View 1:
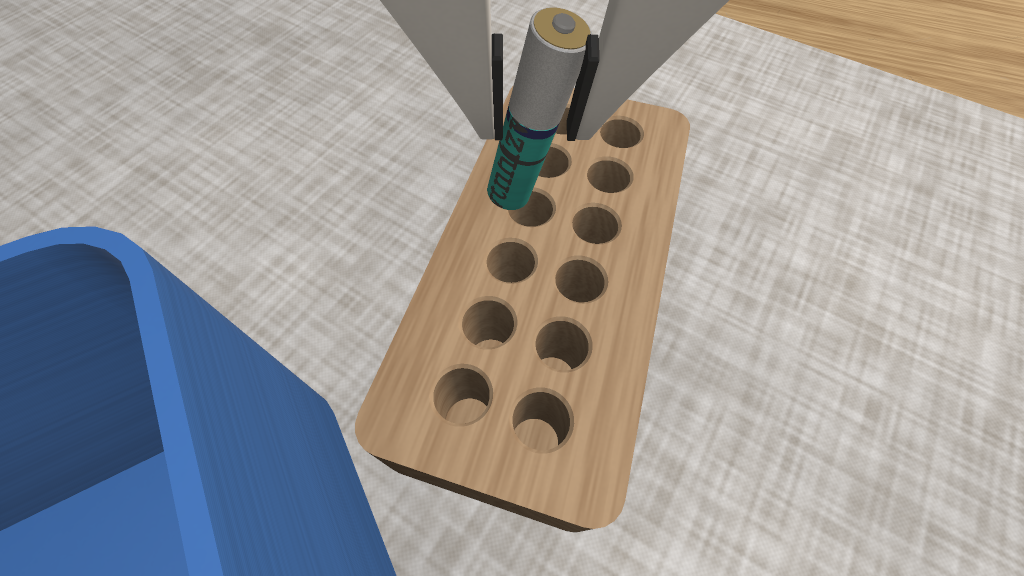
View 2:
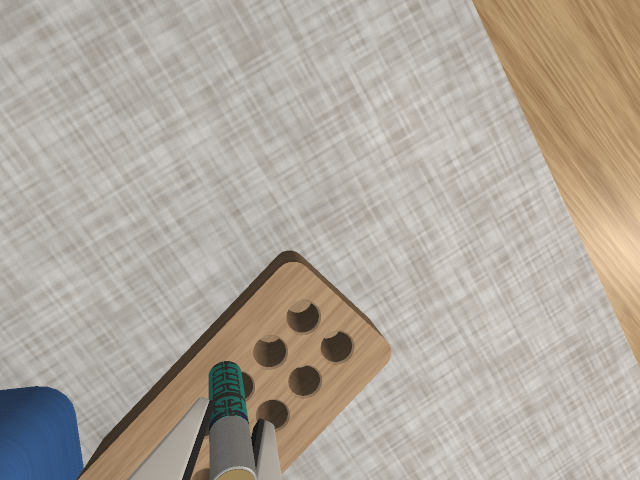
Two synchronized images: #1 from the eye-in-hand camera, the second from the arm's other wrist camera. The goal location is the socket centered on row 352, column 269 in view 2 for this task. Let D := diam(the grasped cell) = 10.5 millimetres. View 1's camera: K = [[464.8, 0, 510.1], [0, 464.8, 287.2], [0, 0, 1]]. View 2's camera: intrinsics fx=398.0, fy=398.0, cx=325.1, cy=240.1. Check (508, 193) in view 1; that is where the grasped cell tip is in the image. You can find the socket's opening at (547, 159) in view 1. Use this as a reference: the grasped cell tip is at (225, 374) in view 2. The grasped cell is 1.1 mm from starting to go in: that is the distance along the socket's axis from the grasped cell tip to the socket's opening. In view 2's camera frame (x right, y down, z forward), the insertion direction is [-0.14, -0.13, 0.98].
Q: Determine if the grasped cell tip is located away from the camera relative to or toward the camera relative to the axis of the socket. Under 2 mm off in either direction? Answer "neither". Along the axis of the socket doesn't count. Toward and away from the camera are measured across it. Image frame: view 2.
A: away
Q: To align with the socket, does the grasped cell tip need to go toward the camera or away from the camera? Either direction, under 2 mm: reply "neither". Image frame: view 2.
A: toward
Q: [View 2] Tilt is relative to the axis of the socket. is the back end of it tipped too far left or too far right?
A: right
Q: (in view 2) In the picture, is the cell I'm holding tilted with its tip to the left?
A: Yes
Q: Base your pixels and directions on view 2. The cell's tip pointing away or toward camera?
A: toward
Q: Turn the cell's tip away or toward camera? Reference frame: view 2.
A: away
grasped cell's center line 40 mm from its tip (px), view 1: (555, 49)
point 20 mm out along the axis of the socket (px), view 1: (555, 93)
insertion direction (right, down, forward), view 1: [-0.01, 0.49, 0.87]
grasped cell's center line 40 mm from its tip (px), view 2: (232, 472)
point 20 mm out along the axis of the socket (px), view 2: (269, 381)
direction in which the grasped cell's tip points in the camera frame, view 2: [-0.28, -0.27, 0.92]
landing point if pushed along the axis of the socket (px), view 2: (225, 373)
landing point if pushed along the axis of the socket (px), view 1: (508, 196)
